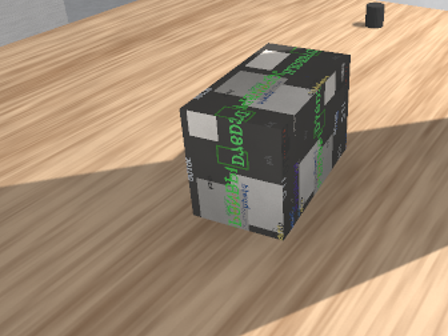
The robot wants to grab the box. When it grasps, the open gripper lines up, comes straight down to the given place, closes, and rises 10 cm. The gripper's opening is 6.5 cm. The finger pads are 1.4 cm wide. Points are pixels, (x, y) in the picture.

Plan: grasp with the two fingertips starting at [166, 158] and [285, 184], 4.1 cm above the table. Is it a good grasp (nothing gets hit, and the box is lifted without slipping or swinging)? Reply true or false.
false
